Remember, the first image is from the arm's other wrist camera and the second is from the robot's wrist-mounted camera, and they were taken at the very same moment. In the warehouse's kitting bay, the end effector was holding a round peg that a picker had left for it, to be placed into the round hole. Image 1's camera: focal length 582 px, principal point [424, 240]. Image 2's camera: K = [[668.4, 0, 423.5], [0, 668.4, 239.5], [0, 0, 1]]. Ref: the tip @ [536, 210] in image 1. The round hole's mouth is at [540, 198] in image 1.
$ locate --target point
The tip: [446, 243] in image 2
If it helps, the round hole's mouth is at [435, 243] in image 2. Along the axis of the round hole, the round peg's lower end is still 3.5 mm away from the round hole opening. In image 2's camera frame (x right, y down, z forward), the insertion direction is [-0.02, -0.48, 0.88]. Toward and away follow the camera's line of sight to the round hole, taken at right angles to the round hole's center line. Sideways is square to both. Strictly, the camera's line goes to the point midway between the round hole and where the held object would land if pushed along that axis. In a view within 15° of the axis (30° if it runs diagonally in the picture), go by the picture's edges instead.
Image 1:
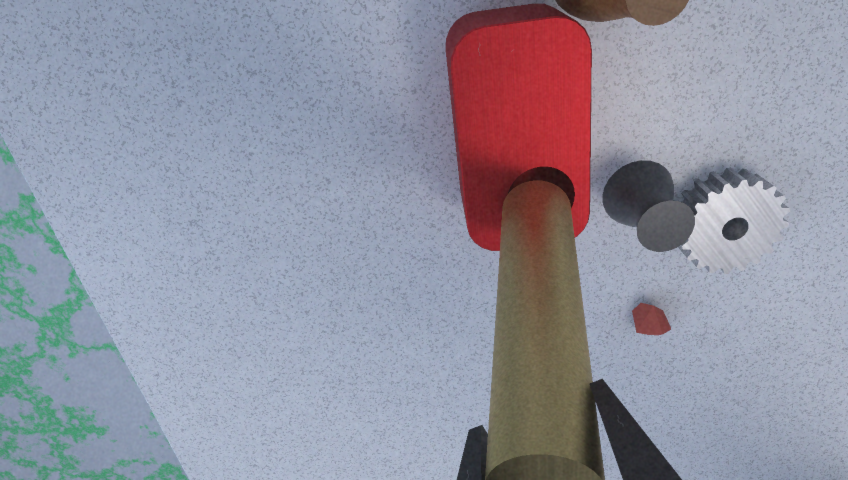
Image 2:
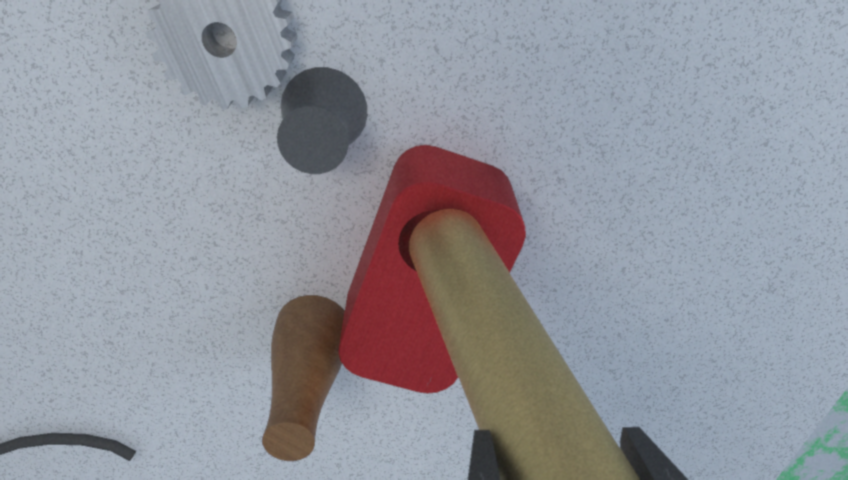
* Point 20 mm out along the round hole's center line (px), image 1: [551, 221]
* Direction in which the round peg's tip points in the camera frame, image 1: [0.14, -0.55, 0.82]
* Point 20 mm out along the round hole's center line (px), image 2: [437, 274]
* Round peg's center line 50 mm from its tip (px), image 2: [488, 327]
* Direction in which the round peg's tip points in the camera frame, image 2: [-0.20, -0.46, 0.87]
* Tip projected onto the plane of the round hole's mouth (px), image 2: [445, 238]
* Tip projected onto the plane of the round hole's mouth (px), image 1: [534, 206]
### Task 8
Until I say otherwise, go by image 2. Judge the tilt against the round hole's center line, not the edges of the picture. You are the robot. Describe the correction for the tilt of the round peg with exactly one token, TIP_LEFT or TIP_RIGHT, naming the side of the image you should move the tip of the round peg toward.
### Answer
TIP_RIGHT
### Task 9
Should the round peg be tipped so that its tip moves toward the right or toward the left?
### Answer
Its tip should move toward the right.
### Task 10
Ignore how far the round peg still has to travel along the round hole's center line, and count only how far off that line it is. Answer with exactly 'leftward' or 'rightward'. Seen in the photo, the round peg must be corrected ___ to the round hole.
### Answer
leftward
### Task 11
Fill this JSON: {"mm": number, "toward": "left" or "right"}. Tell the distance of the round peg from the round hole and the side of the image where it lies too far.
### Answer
{"mm": 4, "toward": "right"}
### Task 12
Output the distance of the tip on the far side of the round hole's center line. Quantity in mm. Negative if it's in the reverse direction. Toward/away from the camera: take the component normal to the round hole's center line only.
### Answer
-2
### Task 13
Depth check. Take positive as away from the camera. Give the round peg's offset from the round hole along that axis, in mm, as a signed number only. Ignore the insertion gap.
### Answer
-2
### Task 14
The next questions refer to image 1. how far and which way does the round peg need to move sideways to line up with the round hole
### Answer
3 mm right
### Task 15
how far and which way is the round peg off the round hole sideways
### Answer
3 mm left
